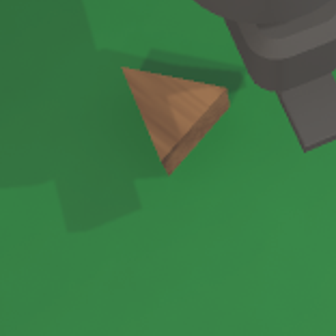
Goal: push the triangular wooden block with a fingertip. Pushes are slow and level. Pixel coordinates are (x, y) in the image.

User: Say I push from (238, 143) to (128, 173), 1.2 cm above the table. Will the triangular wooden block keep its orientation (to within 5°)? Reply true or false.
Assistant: false
